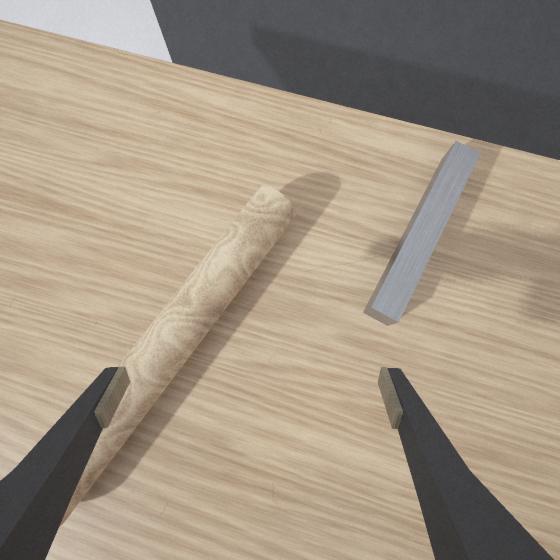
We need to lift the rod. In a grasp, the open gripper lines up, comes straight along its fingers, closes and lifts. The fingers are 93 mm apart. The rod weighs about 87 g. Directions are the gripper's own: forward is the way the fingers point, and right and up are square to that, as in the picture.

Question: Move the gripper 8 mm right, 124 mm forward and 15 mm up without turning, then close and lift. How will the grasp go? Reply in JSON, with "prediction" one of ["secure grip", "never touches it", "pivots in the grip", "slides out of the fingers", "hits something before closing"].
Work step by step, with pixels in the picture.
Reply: Open fingertips: [208, 215] and [348, 215]
Their height above the table: 9 mm
Way in: clear.
The fingers overlap it by 33 mm from their tips.
Width at the pads: 43 mm
Once gripped, the pads press on it about 20° from head-on.
Weight: about 87 g
Center of mass: [171, 338]
That's more twist than the pads can resist.
Answer: {"prediction": "pivots in the grip"}

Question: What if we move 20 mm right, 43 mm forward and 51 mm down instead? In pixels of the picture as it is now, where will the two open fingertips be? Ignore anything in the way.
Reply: [214, 380] and [381, 381]

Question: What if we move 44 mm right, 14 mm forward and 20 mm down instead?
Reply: [250, 382] and [464, 383]
